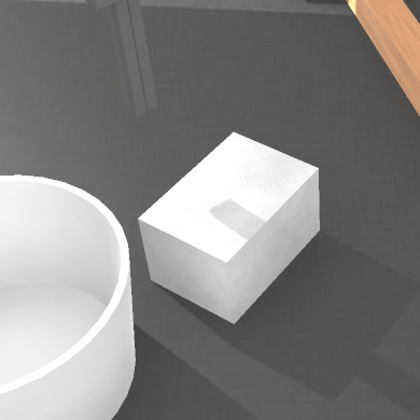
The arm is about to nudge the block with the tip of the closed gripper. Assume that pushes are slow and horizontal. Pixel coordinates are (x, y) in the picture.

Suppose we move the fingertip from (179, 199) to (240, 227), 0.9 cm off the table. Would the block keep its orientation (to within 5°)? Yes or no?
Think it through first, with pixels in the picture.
In the picture, it goes mostly right.
The center of mass is at (233, 224). Projected to the push's height, it's at (235, 242).
The push's line passes above the center of mass.
Pushing right, above the center of mass, turns it clockwise.
Answer: No
